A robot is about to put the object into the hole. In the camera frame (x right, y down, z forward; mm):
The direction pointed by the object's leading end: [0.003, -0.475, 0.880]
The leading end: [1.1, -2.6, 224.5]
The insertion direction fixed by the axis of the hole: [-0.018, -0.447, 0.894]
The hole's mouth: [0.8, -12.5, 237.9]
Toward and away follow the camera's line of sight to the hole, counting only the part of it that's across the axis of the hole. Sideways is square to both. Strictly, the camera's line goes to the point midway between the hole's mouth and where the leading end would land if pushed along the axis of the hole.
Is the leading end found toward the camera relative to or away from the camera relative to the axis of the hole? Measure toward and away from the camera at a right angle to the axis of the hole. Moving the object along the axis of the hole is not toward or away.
Away
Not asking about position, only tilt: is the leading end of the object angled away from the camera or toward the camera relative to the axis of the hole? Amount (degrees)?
2° toward
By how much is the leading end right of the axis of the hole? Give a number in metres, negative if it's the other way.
0.000
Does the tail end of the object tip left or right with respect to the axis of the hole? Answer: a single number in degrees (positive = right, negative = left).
-1
